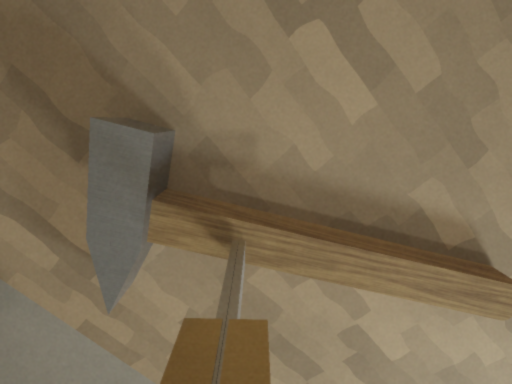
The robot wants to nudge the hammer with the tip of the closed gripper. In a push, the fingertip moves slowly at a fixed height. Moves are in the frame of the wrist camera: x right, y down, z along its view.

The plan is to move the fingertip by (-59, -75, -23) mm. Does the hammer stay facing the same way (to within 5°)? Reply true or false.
false

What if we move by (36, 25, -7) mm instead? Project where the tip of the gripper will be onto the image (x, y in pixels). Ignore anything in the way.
(299, 295)

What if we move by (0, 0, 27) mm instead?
(242, 240)

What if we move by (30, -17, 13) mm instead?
(285, 219)

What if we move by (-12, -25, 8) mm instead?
(221, 208)

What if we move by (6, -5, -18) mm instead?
(248, 250)

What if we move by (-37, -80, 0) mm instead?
(178, 119)

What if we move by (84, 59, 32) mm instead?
(353, 317)

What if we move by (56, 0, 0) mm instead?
(331, 250)
